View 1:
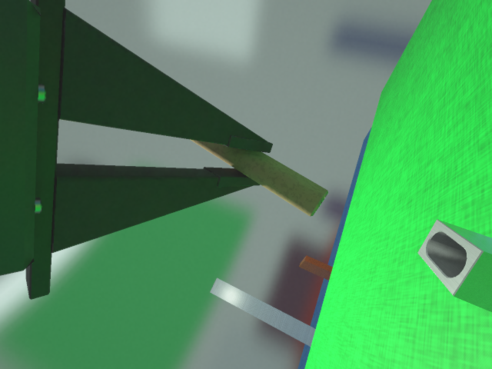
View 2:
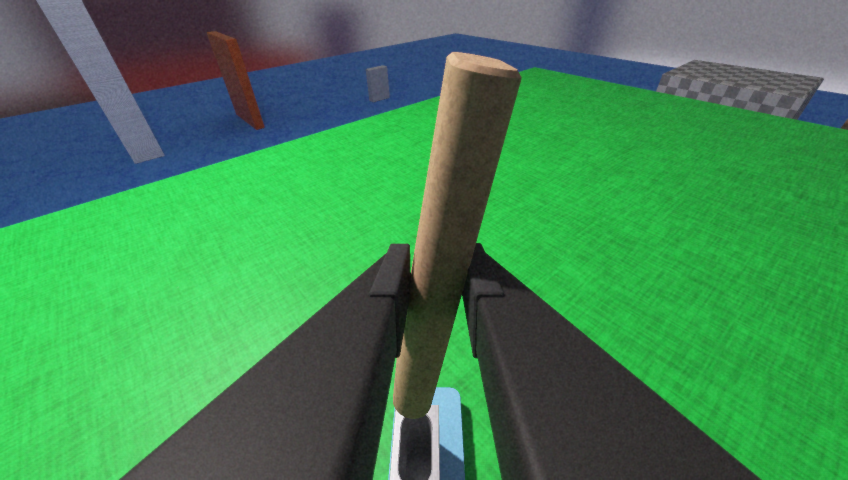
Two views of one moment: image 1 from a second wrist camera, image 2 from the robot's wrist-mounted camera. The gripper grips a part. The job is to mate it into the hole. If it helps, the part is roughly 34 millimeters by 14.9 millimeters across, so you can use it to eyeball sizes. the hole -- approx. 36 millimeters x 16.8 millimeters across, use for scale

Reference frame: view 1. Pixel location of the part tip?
(321, 203)
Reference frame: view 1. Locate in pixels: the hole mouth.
(443, 252)
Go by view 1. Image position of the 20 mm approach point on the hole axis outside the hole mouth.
(403, 237)
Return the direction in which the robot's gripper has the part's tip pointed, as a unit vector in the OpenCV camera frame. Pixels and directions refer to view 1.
[0.79, 0.52, -0.32]
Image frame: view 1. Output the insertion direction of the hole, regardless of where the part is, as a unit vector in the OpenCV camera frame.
[0.90, 0.35, -0.25]
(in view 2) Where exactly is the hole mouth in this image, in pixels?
(415, 446)
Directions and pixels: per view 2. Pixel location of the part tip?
(412, 379)
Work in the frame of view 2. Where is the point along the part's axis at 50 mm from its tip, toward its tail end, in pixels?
(433, 284)
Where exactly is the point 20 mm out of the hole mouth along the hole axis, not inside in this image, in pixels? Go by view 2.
(414, 430)
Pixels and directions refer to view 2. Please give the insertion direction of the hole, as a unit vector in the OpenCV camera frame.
[0.03, 0.78, 0.63]
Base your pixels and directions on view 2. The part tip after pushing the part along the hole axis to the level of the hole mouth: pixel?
(418, 446)
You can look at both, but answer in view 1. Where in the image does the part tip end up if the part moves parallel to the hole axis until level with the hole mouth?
(445, 249)
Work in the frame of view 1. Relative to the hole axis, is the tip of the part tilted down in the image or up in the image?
Down
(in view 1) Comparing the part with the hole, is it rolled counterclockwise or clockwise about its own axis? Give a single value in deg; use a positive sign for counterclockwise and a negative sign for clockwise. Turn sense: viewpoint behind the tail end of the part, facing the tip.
0
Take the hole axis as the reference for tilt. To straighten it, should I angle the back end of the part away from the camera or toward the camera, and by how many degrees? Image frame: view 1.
Toward the camera, 5 degrees
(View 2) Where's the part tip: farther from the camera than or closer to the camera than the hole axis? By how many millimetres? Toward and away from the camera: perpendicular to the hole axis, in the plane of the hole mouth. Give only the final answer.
Closer, 0.4 mm
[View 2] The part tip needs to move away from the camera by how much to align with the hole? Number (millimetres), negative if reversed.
0.4
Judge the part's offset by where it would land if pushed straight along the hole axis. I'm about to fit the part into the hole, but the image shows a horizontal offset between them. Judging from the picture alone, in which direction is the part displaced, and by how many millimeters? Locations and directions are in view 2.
Right, 1.6 mm.
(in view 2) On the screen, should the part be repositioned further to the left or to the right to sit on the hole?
It should be repositioned further to the left.
